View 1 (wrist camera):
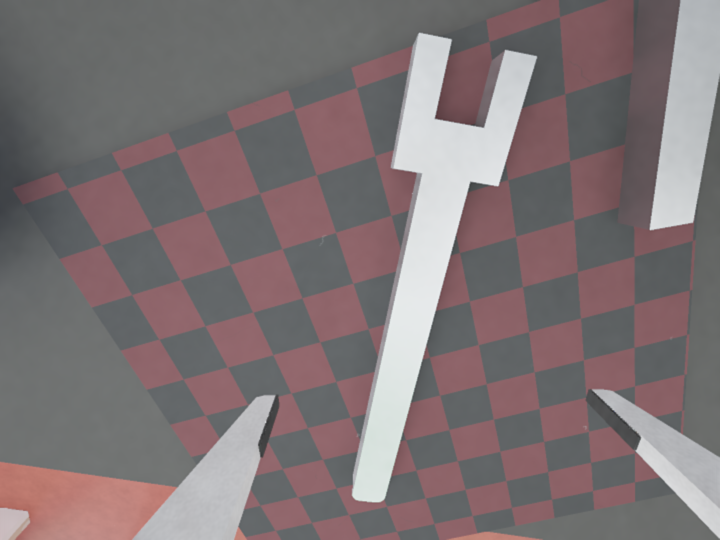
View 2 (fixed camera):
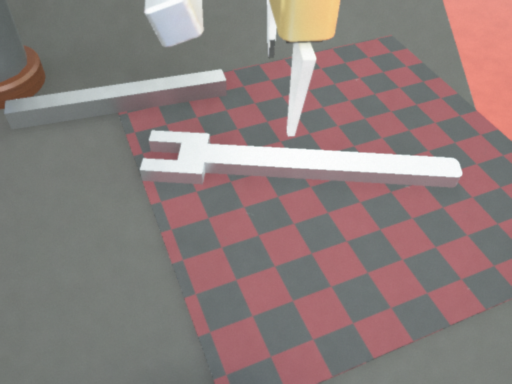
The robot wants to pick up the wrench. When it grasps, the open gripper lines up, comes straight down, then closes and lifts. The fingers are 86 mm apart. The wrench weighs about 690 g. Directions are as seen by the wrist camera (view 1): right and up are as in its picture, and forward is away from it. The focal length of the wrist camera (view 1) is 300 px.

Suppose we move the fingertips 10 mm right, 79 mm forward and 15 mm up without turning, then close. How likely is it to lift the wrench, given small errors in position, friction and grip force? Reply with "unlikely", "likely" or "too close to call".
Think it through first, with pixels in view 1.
Open fingertips: (335, 309) and (494, 306)
Their height above the table: 9 mm
Way in: clear.
The fingers overlap it by 4 mm from their tips.
Width at the pads: 22 mm
Once gripped, the pads press on it about 10° from head-on.
Weight: about 690 g
Center of mass: (411, 307), 1 mm horizontally from the middle of where it's gripped
The pads can hold that.
Answer: likely

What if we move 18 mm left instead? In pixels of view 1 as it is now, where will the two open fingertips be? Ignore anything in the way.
(214, 400) and (522, 394)

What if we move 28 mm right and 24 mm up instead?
(378, 313) and (685, 308)

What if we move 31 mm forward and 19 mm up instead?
(300, 316) and (525, 312)

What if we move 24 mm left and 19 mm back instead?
(143, 439) and (543, 431)
